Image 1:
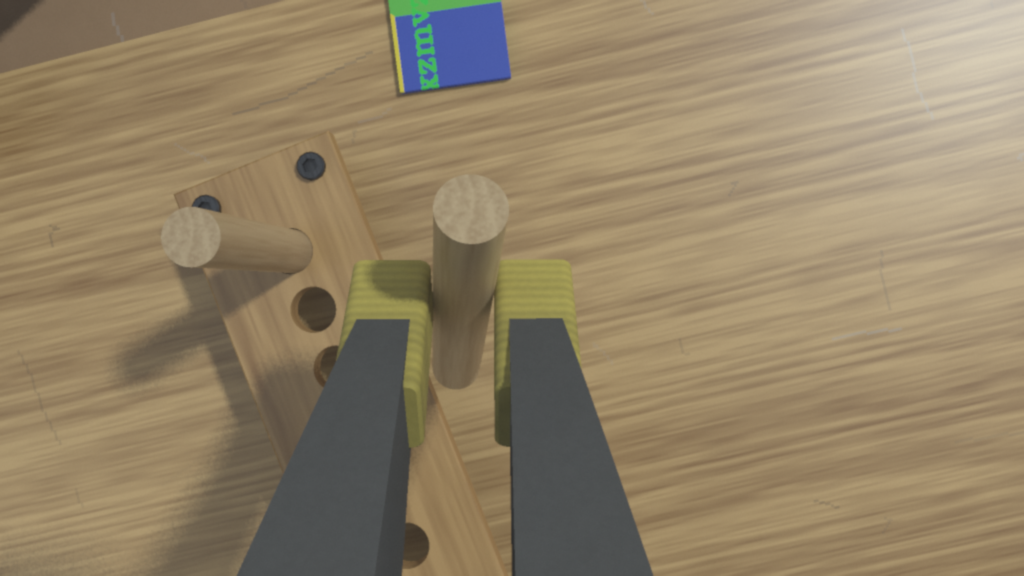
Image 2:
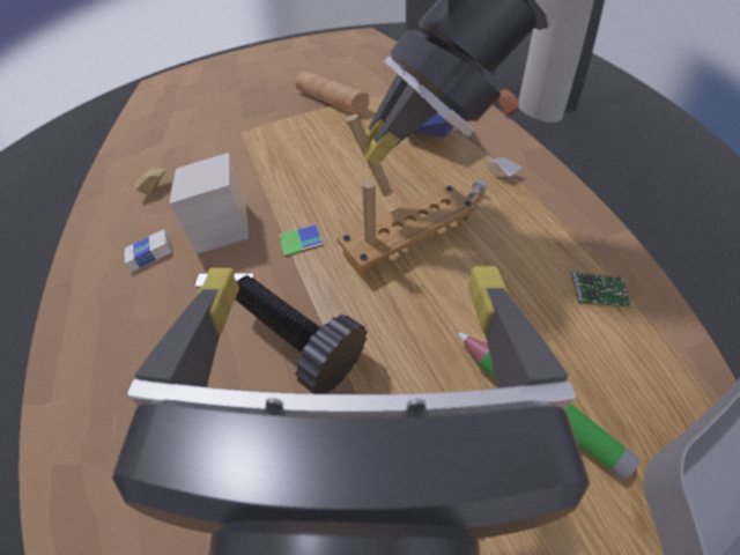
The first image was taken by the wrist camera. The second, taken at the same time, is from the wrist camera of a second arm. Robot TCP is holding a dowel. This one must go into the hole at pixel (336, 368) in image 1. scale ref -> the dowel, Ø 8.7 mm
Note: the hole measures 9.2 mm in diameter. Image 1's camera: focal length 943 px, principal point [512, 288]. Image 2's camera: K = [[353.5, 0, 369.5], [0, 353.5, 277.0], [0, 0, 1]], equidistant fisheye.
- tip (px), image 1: [456, 366]
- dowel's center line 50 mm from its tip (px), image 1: [465, 268]
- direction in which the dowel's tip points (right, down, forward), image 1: [-0.08, 0.34, 0.94]
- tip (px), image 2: [387, 192]
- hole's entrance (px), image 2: [397, 225]
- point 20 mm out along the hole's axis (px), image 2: [398, 205]
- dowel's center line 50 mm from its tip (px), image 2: [362, 140]
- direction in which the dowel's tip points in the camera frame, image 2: [0.38, 0.60, 0.70]
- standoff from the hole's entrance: 12 mm
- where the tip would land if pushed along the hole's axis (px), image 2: [387, 204]
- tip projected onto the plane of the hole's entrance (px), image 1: [462, 361]
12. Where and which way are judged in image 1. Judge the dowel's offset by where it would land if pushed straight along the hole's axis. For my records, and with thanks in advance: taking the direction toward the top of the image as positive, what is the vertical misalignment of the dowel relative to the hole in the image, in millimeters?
+2 mm
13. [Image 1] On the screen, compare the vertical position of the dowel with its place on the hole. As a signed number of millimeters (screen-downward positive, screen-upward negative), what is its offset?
-2 mm
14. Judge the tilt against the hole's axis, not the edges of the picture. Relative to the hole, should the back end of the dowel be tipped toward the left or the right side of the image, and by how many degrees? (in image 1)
Toward the left side, 7 degrees
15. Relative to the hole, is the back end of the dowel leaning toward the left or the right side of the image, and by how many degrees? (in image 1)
Toward the right side, 7 degrees
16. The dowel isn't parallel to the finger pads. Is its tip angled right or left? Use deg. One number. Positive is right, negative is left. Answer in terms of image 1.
-4
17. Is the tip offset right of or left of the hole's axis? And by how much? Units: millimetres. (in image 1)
right, 25 mm
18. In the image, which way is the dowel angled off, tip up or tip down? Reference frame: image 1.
Tip down
